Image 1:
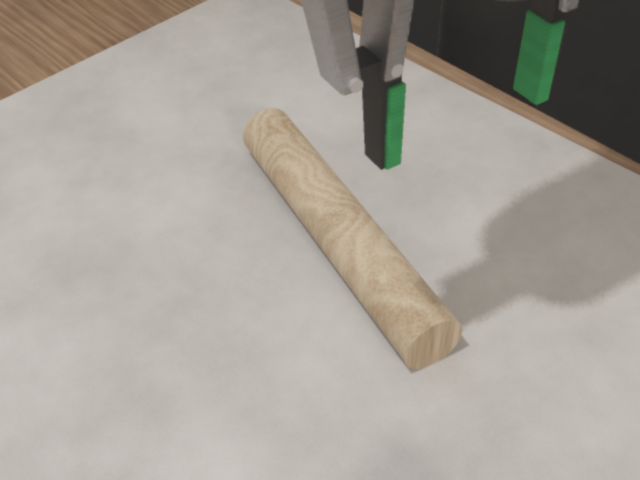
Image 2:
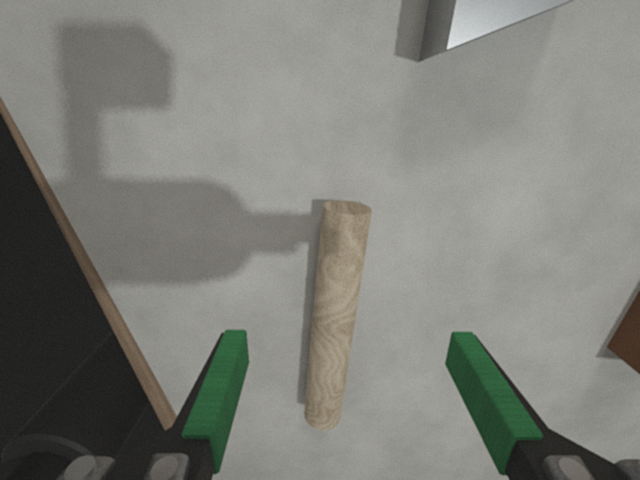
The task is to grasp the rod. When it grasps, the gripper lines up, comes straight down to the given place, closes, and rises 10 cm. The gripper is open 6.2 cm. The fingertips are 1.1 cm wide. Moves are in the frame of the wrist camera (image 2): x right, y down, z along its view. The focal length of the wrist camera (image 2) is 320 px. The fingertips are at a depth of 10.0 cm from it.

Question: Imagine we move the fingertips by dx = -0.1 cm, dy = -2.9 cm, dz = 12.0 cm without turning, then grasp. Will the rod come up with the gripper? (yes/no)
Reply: yes

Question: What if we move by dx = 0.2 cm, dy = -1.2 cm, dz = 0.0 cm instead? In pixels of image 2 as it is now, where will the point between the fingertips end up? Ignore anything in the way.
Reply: (355, 309)

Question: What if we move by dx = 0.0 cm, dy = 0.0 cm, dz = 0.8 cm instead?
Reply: (345, 338)

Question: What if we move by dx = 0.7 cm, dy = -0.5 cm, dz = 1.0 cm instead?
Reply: (364, 322)

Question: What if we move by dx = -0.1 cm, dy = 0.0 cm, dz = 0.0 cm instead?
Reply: (346, 347)
